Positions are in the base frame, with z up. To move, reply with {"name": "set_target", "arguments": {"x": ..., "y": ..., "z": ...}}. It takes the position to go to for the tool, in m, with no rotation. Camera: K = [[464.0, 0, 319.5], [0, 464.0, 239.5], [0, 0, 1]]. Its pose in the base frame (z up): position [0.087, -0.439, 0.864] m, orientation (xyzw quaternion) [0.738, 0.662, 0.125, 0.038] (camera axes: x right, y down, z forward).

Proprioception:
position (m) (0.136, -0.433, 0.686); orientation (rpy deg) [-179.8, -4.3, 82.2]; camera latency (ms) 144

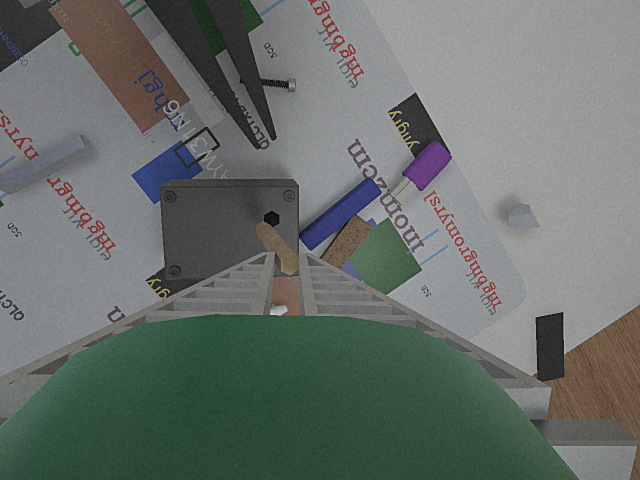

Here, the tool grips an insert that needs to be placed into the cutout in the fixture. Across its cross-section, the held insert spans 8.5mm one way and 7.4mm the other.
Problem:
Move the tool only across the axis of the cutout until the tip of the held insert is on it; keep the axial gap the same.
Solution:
{"name": "set_target", "arguments": {"x": 0.135, "y": -0.428, "z": 0.686}}
